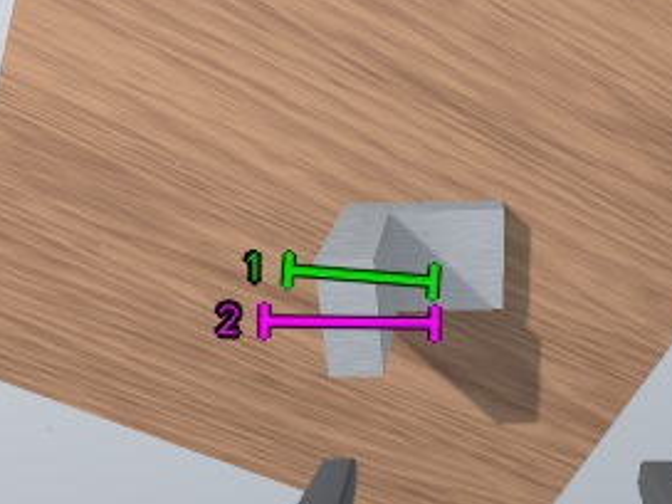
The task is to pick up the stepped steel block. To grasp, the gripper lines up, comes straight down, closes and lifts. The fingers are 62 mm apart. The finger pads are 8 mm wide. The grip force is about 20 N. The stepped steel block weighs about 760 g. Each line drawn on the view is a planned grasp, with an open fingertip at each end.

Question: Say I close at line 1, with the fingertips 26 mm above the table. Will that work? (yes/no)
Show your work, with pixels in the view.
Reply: Open fingertips: (288, 269) and (433, 281)
Way in: clear.
The fingers overlap it by 38 mm from their tips.
Width at the pads: 22 mm
Once gripped, the pads press on it head-on.
Weight: about 760 g
Center of mass: (392, 274), 11 mm horizontally from the middle of where it's gripped
The pads can hold that.
Answer: yes
